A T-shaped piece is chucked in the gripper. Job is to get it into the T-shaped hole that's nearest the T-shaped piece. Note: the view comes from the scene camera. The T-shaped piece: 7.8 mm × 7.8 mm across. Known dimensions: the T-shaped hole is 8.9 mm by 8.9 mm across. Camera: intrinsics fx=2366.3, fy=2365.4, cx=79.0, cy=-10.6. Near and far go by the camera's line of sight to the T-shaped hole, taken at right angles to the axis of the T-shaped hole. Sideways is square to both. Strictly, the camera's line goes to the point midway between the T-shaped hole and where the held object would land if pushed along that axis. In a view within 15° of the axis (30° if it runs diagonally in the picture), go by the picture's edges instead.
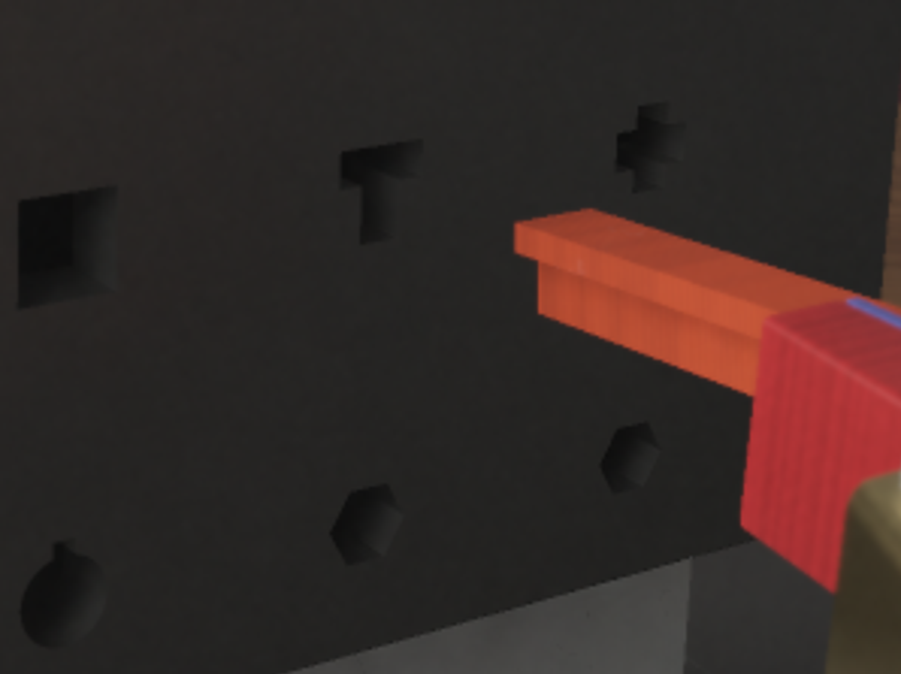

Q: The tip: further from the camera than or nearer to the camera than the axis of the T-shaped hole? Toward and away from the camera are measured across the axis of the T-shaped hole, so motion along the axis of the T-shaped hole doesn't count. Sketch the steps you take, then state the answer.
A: Tip at (552, 262), T-shaped hole at (380, 193)
Gap along the axis ≈ 21.9 mm
Pushed straight in, it lands at (389, 190)
Its miss has a component of 6.5 px further from the camera
Scale that way ≈ 8.72 px/mm
Offset = 6.5 / 8.72 = 0.7 mm
Answer: further
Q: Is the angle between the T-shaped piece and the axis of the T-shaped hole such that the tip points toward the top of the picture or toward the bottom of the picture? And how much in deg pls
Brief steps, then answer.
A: Tip at (552, 262)
20 mm back along its center line: (734, 327)
If it were straight, that would be at (733, 342)
The difference has a component of 14.4 px toward the top of the picture
At about 13.66 px/mm, that's 14.4 / 13.66 = 1.1 mm
Its back end leans asin(1.1 / 20) = 3° that way, so its tip points toward the bottom of the picture
Answer: down, 3°
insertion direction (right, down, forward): [-0.49, -0.19, 0.85]
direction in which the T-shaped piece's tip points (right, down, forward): [-0.49, -0.14, 0.86]
